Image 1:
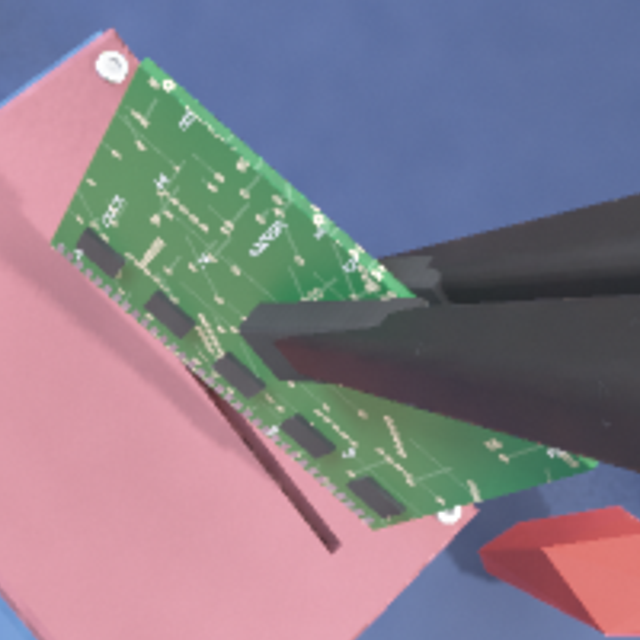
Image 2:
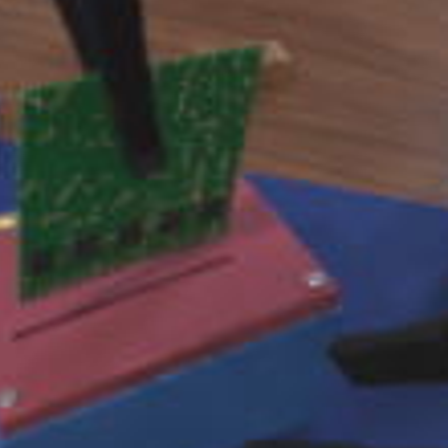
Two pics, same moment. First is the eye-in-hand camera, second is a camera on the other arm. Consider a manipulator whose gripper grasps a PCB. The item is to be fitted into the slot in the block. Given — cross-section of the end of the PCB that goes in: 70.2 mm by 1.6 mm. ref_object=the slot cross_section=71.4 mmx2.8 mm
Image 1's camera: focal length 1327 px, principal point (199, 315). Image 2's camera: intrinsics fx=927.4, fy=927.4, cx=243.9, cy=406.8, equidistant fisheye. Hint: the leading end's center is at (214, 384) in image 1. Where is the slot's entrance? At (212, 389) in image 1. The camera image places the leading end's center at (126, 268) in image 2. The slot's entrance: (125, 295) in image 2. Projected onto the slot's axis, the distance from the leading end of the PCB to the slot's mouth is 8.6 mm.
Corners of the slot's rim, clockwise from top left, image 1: (76, 228), (89, 218), (341, 543), (330, 554)
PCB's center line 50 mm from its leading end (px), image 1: (320, 302)
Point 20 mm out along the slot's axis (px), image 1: (260, 380)
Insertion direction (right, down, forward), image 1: [-0.37, 0.12, 0.92]
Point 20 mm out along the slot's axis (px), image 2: (119, 246)
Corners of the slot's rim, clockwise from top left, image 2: (12, 334), (229, 254), (233, 260), (15, 341)
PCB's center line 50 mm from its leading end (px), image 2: (143, 122)
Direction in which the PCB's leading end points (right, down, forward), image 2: [-0.17, 0.66, 0.73]
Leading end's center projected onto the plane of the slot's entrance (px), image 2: (128, 288)
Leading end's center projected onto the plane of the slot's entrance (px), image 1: (195, 388)
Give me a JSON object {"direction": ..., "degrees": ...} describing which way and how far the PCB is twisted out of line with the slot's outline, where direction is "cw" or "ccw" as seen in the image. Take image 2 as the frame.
{"direction": "ccw", "degrees": 8}
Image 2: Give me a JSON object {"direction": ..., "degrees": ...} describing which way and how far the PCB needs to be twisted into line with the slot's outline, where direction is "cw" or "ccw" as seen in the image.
{"direction": "cw", "degrees": 8}
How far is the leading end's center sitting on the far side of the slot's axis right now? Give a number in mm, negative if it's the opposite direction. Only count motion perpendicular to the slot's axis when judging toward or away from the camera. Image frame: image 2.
2.8
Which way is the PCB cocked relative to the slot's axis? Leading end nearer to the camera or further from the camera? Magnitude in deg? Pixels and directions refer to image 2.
Nearer, 3°
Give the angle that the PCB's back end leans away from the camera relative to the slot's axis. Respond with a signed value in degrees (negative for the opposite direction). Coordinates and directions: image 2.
3
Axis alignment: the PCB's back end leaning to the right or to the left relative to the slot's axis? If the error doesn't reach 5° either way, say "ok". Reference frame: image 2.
Right
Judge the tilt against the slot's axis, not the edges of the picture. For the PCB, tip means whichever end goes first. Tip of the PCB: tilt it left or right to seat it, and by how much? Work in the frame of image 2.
Right by 9°
